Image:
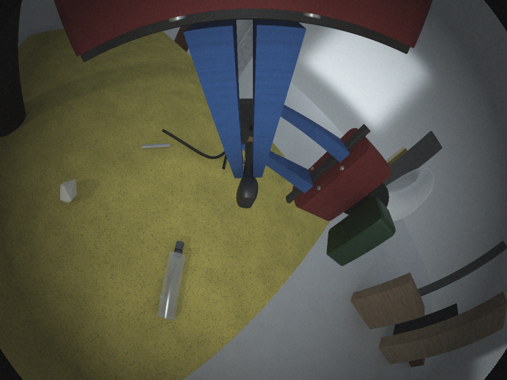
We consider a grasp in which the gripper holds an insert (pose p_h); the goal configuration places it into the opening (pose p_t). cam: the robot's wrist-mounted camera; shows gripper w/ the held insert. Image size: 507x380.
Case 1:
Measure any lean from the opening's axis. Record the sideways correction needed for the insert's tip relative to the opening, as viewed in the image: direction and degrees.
Left, 4°
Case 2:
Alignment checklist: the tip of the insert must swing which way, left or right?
left
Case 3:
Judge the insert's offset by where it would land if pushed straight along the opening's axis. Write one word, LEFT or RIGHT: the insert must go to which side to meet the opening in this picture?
RIGHT
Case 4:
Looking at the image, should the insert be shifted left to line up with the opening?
No
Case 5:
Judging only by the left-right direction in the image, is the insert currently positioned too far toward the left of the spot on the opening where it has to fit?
Yes
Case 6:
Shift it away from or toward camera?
Toward
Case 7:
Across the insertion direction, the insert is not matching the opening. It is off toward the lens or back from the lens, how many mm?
Back from the lens, 4.3 mm.
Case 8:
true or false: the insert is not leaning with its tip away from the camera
true
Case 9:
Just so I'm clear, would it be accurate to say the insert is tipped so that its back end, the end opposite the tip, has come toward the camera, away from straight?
No
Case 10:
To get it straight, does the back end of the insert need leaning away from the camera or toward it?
Toward the camera
